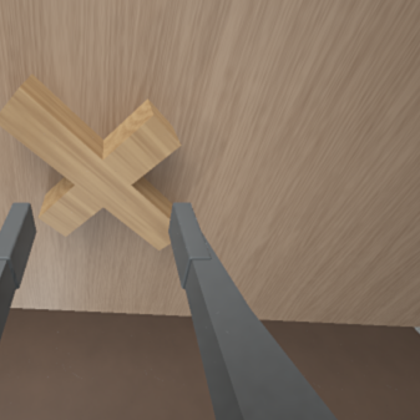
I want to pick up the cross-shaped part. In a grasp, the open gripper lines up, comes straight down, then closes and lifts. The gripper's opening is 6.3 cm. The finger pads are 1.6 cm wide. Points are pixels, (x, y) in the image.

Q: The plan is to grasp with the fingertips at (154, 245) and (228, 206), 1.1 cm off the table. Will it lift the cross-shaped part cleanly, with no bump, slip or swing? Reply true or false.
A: false
